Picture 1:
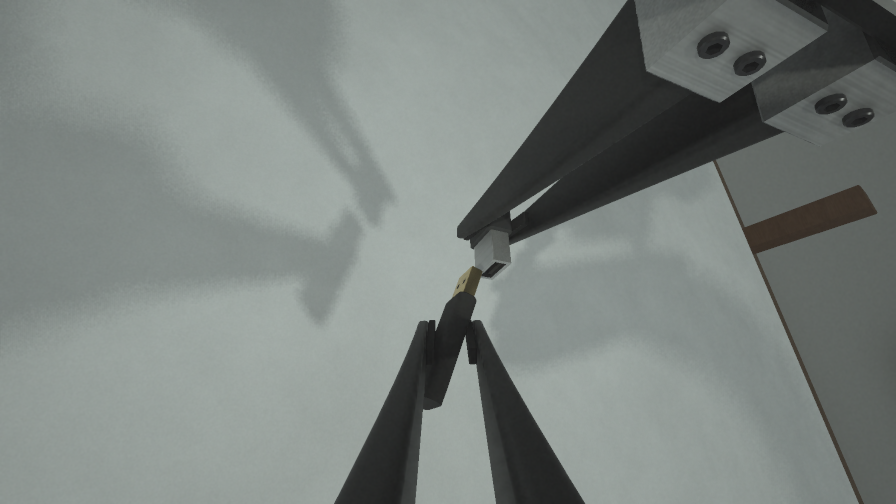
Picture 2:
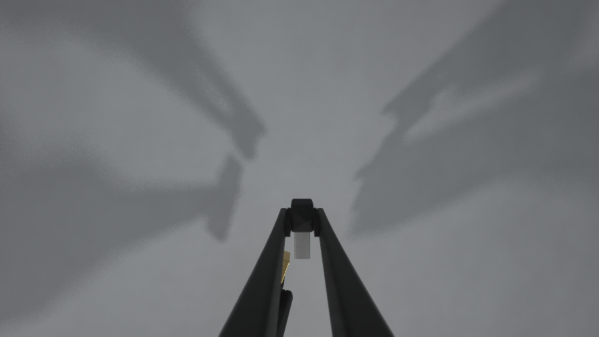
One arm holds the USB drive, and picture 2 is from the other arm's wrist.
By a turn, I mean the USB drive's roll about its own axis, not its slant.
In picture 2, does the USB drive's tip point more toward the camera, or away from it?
Toward

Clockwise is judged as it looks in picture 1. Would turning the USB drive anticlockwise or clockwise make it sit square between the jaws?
Anticlockwise

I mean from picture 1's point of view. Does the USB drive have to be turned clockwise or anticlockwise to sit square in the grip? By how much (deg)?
24° anticlockwise
